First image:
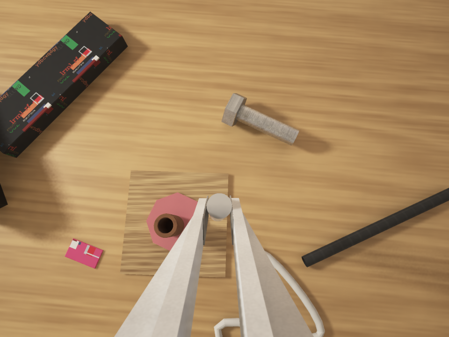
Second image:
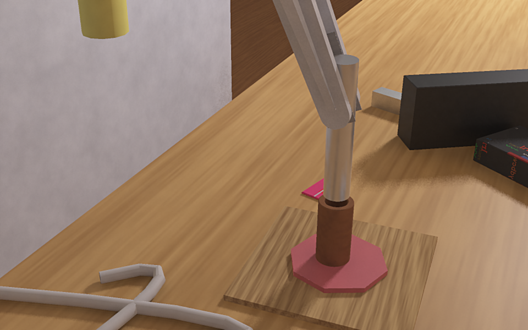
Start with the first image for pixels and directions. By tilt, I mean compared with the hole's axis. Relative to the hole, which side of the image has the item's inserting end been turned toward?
Left
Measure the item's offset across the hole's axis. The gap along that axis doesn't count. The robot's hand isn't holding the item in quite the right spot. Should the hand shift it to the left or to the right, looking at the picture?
It should shift it to the left.
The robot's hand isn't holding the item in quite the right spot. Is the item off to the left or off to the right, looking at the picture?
It's off to the right.
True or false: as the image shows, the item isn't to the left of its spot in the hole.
True
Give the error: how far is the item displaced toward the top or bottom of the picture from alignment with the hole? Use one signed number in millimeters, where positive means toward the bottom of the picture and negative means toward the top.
-8 mm
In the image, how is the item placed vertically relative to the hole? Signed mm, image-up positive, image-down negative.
+8 mm
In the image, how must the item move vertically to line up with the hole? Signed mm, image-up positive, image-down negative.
-8 mm
